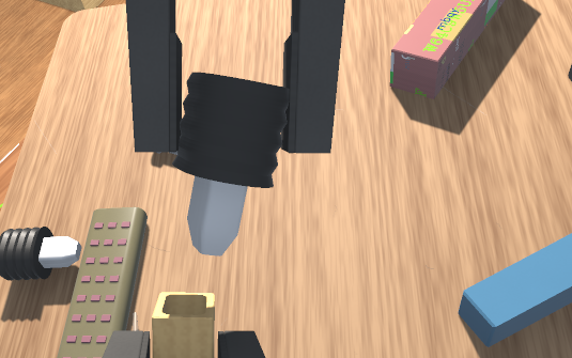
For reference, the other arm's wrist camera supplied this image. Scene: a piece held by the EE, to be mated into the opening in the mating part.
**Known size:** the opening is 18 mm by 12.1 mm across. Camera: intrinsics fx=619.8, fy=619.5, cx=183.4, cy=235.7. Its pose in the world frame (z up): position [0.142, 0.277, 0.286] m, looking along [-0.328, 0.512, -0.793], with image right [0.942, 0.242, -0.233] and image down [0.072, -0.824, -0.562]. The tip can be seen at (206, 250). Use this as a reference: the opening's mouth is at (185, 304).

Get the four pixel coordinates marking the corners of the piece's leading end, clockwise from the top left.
(191, 244), (212, 246), (222, 256), (201, 254)

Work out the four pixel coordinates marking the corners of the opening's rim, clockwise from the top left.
(166, 294), (207, 294), (205, 315), (160, 314)

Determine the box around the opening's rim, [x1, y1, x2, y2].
[160, 294, 207, 315]

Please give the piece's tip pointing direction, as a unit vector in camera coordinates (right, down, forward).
[-0.18, 0.96, 0.22]

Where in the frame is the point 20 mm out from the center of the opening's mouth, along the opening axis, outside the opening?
(185, 235)

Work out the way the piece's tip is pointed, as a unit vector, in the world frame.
[-0.17, -0.72, -0.68]

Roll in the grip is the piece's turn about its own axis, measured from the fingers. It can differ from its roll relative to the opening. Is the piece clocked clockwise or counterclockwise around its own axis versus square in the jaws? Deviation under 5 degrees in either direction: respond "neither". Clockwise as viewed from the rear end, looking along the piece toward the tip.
counterclockwise

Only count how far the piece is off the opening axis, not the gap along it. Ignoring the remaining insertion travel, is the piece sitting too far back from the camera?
No.

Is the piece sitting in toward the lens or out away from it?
in

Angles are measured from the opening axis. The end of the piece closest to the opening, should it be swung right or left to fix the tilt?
It should be swung right.

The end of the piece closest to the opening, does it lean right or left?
It leans left.

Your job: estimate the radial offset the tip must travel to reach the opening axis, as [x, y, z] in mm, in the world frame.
[-6.3, 0.0, 0.0]

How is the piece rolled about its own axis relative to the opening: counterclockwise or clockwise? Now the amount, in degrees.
19 degrees counterclockwise

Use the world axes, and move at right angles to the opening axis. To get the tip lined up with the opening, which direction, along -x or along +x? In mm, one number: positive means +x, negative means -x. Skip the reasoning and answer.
-6.3

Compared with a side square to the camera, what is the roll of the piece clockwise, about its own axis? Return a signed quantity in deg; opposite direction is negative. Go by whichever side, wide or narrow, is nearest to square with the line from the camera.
-20

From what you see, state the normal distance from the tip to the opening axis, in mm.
6.3
